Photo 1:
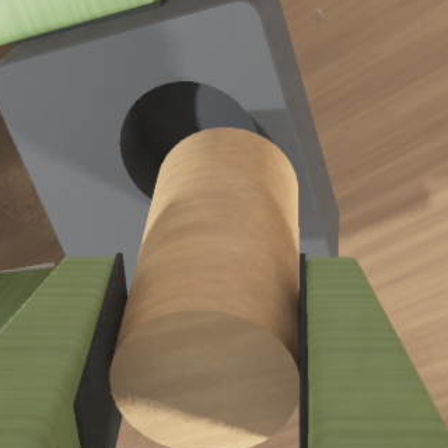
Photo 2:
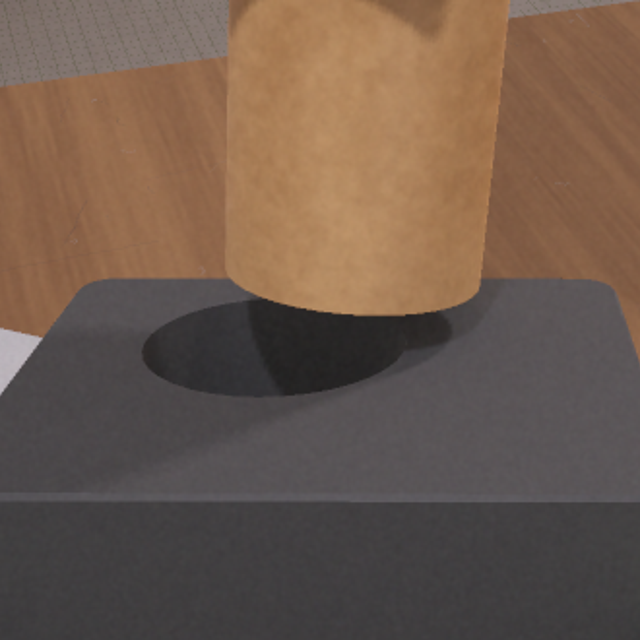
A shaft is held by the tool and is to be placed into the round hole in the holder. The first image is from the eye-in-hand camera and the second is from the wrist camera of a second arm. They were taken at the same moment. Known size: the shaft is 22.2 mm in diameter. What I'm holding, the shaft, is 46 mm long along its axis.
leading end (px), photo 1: (227, 192)
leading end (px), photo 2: (353, 273)
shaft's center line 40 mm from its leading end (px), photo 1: (209, 352)
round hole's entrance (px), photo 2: (275, 343)
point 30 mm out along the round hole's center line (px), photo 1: (155, 237)
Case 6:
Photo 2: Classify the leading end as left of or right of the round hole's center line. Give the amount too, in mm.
right, 7 mm
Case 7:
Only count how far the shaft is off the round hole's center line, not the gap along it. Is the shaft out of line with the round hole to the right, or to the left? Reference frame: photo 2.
right
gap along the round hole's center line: 5 mm
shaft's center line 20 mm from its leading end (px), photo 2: (368, 32)
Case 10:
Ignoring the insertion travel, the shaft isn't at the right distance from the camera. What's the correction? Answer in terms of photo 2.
Bring it closer to the camera.
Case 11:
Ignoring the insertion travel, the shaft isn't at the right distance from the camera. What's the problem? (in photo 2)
It's too far from the camera.
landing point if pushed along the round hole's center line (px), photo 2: (355, 322)
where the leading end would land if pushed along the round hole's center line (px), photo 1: (231, 180)
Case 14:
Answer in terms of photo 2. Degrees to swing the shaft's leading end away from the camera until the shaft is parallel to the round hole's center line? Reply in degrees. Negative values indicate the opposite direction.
1
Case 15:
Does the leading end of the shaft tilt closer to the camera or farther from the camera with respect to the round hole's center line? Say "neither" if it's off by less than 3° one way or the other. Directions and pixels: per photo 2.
neither
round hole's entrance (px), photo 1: (189, 150)
